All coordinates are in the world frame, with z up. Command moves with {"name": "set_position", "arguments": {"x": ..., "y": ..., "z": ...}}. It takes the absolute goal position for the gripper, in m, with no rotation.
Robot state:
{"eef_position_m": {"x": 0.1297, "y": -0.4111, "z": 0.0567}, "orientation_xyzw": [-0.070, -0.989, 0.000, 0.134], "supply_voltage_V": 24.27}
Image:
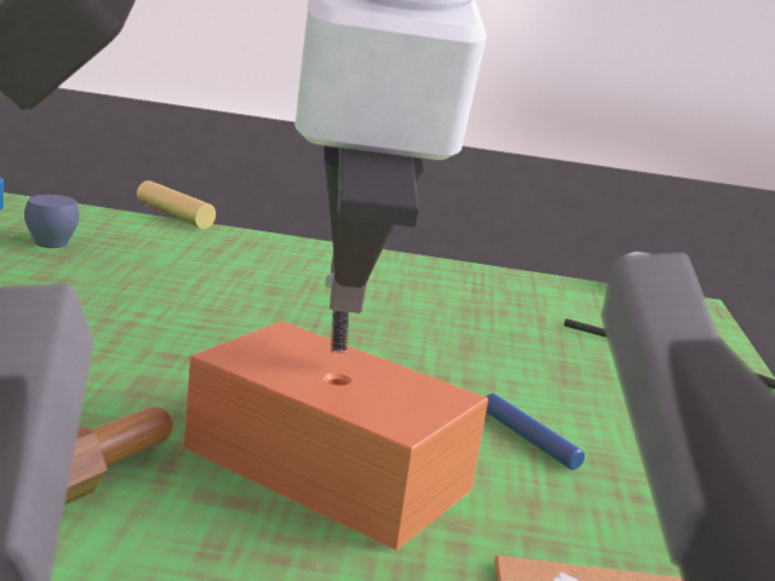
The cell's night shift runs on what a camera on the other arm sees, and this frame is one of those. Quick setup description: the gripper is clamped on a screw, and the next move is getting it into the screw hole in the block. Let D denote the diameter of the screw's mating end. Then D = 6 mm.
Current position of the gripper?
{"x": 0.1297, "y": -0.4111, "z": 0.0567}

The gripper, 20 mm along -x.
{"name": "set_position", "arguments": {"x": 0.1097, "y": -0.4111, "z": 0.0567}}

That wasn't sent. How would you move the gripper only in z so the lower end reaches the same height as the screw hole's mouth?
{"name": "set_position", "arguments": {"x": 0.1297, "y": -0.4111, "z": 0.0509}}
